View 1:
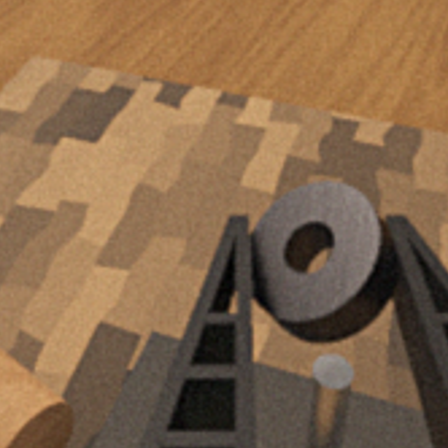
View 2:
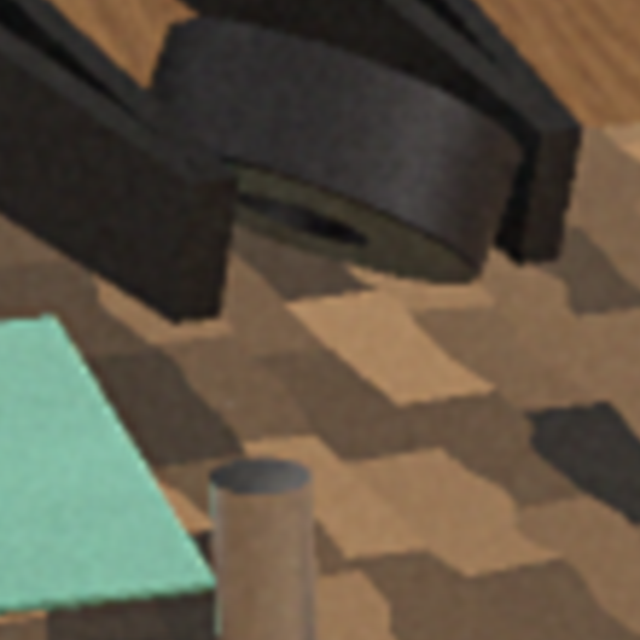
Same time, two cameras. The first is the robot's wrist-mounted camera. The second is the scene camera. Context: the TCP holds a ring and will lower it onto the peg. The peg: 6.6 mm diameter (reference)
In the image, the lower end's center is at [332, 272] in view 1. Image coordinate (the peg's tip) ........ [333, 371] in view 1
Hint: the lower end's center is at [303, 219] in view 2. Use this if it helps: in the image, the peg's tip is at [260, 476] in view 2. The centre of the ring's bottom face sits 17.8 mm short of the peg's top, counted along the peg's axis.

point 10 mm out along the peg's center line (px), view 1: [339, 328]

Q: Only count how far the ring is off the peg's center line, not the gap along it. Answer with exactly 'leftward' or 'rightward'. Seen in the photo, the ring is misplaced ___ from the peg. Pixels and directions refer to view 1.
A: leftward
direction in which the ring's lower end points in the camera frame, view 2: [-0.30, 0.95, -0.08]

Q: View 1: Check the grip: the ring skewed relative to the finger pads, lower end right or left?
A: right

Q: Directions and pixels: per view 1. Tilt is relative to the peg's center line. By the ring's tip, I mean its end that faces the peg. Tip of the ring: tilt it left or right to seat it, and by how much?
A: Left by 28°

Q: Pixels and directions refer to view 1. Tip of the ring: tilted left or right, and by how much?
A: Right by 28°

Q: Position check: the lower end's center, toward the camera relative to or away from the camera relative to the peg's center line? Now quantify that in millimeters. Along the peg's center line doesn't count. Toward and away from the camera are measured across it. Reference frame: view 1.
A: away, 3 mm

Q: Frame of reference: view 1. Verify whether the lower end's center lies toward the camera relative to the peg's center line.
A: no
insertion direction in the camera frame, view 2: [-0.05, 0.89, 0.45]
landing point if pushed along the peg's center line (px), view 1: [322, 351]
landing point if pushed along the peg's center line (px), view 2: [313, 489]
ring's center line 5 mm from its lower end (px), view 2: [328, 143]
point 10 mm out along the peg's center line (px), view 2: [254, 328]
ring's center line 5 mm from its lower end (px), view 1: [318, 257]

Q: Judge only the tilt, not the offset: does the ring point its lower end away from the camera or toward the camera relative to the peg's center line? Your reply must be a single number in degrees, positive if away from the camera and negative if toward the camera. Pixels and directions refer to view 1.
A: +20

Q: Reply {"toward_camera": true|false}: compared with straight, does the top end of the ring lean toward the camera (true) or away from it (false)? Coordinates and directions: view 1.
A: {"toward_camera": true}

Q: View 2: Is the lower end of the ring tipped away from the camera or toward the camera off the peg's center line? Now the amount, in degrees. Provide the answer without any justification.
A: toward, 28 deg
